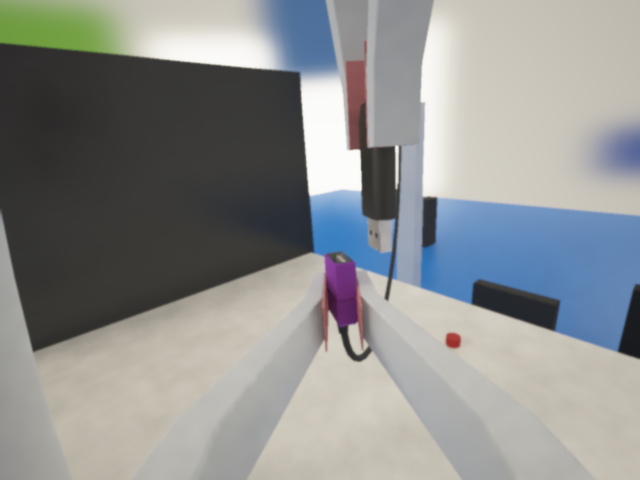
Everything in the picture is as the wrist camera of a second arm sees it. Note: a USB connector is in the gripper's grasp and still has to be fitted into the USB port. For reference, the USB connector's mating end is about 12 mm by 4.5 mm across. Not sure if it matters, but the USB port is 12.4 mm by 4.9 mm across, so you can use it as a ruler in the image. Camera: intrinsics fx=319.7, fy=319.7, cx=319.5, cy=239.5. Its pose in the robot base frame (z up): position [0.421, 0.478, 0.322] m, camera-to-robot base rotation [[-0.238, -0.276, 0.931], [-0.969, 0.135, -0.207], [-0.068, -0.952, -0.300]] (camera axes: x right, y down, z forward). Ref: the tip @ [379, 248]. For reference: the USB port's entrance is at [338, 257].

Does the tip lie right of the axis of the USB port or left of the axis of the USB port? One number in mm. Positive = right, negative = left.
15
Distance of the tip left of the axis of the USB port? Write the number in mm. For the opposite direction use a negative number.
-15
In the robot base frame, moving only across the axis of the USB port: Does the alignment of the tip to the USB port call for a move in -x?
yes
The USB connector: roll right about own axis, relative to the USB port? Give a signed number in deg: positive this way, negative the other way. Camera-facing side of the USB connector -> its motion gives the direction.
-1
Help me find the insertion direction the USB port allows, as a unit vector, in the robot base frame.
[-0.07, 0.01, -1.00]
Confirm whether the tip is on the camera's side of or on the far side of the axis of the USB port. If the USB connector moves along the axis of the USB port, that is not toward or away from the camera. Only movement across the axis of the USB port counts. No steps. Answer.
far side
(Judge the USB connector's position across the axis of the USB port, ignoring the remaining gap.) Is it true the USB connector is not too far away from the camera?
No
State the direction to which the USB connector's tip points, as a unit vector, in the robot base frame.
[-0.07, 0.01, -1.00]
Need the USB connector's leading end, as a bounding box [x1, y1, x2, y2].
[368, 243, 392, 252]
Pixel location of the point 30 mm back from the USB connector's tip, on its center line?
[377, 166]
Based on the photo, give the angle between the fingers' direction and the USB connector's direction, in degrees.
0 degrees
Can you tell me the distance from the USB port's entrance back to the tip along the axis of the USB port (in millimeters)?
1 mm
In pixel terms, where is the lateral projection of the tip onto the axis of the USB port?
[338, 254]
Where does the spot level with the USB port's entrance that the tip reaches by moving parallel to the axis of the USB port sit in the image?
[379, 250]
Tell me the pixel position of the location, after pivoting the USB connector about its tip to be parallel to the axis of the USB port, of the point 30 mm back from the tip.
[377, 166]
